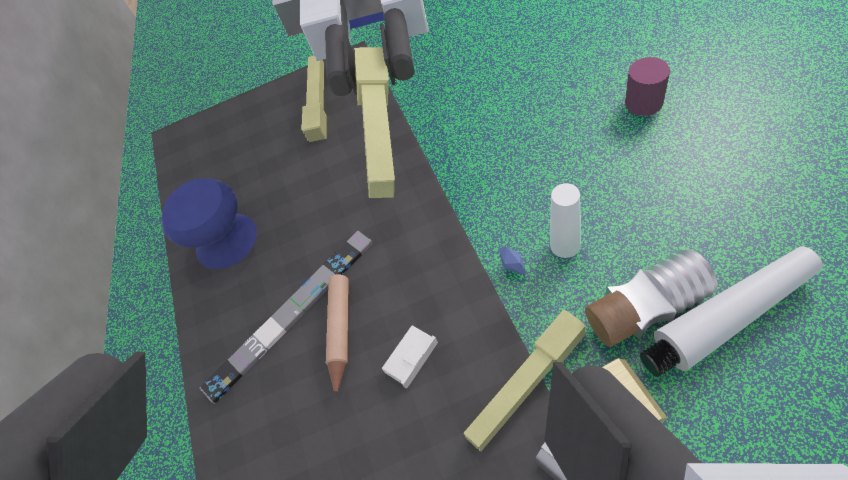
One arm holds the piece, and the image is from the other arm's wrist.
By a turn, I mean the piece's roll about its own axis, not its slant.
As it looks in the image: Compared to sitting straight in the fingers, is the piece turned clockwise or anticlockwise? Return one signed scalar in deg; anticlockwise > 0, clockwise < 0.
-16
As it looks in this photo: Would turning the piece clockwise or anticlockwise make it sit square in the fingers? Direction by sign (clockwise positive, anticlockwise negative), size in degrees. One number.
-16
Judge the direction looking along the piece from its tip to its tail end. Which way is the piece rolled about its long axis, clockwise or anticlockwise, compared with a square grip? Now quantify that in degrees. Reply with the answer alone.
16° clockwise
